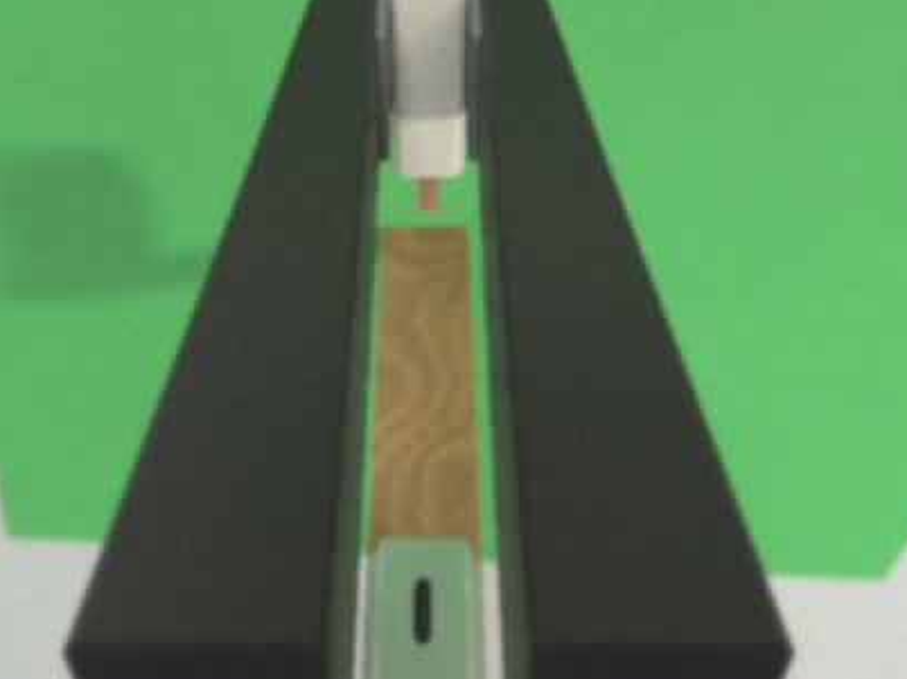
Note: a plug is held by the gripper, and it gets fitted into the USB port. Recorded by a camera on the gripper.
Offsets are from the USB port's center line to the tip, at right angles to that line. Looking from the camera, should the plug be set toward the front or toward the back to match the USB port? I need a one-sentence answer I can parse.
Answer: It should be set toward the front.
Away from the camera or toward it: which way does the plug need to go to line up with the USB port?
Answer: toward
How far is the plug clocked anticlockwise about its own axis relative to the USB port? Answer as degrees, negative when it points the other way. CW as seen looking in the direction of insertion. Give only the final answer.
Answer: 0
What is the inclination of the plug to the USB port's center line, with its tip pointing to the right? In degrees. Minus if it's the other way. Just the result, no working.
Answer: 0
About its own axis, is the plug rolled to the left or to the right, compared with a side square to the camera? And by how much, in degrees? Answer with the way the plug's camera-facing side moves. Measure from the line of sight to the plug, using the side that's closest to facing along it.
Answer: 0°
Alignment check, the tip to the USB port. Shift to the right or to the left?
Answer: Left
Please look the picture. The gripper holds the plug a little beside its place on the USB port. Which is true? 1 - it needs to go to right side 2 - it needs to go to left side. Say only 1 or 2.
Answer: 2
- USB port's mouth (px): (422, 610)
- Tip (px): (428, 185)
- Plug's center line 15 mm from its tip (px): (428, 91)
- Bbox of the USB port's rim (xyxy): [413, 577, 432, 644]
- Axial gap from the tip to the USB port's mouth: 76.3 mm
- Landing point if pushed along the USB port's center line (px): (428, 520)
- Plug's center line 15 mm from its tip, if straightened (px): (428, 91)
